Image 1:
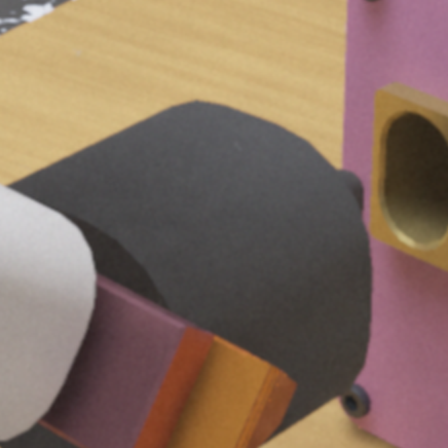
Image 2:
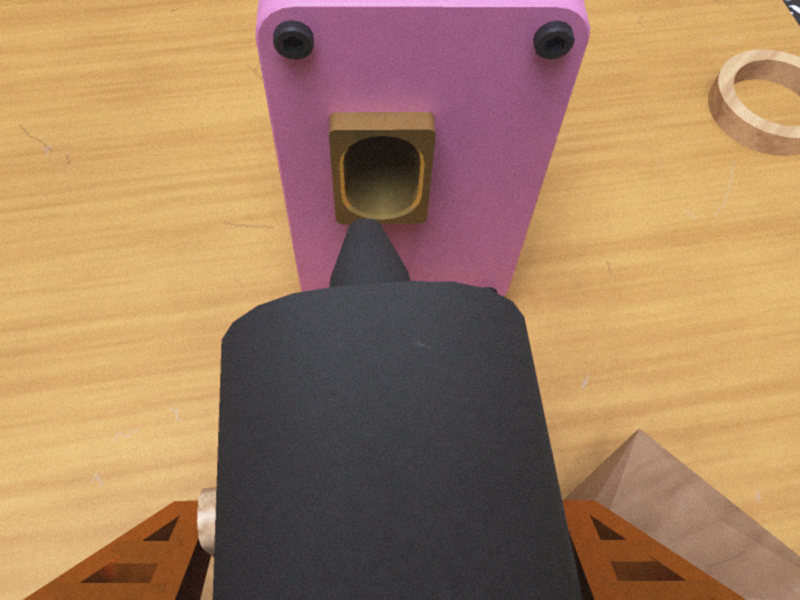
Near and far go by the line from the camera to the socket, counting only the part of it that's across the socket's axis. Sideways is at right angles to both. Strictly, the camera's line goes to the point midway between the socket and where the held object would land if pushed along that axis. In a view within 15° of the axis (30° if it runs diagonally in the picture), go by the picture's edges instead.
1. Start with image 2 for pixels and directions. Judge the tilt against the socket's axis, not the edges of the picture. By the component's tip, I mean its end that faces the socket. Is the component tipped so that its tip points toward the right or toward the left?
Its tip points toward the left.

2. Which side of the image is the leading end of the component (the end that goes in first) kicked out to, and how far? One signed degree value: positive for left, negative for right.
3°

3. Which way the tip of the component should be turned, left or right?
It should be turned to the right.

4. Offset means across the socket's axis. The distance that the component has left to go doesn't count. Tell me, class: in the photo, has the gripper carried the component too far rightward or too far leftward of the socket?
It has carried it too far leftward.

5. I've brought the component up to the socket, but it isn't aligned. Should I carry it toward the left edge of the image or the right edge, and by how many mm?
The right edge, 3 mm

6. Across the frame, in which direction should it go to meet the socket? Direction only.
right
